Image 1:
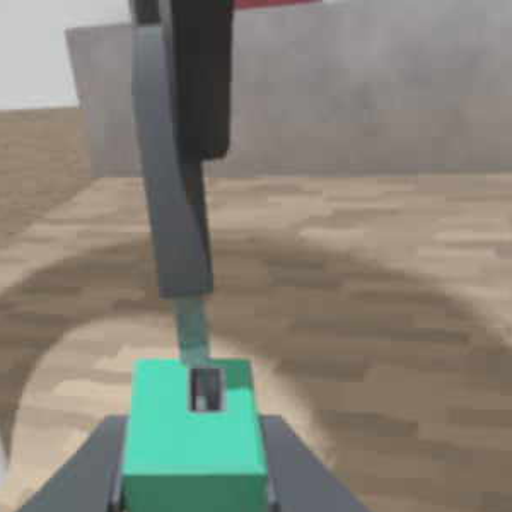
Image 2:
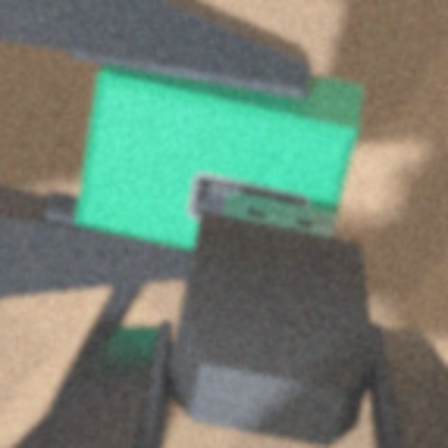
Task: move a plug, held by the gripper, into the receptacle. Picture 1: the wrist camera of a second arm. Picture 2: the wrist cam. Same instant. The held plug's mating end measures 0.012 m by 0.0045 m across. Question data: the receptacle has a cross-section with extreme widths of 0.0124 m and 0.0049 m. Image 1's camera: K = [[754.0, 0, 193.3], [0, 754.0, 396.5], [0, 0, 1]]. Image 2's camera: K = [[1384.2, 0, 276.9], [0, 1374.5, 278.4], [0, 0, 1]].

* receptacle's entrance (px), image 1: [206, 388]
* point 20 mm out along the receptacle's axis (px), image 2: [226, 286]

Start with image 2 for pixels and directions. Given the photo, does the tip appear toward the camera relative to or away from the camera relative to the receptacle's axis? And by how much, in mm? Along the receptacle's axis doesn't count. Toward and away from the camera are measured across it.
toward, 2 mm
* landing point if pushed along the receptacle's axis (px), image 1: [195, 376]
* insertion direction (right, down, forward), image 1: [0.00, 0.83, 0.55]
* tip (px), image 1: [195, 347]
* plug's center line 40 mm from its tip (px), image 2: [269, 378]

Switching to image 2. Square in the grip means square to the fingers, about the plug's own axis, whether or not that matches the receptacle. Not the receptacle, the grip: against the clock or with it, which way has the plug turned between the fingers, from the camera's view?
with

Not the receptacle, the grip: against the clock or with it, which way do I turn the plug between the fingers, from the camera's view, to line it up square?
against

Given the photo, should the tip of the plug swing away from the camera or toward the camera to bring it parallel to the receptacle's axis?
toward

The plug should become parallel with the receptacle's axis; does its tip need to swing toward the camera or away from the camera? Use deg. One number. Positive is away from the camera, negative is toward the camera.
-6
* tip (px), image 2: [276, 219]
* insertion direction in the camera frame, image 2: [0.09, -0.46, 0.89]

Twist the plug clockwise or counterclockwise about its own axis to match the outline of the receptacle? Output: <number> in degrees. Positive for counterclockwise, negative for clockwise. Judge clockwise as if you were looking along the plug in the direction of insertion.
0
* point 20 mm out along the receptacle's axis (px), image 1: [208, 269]
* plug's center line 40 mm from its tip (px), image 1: [163, 71]

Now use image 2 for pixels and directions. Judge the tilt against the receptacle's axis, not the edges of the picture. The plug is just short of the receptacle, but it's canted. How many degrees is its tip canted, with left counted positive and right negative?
+3°
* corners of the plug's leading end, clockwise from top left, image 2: [227, 190], [334, 212], [325, 249], [219, 227]
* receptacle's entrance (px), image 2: [248, 206]
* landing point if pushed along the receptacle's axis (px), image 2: [280, 200]
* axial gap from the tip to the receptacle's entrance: 5 mm
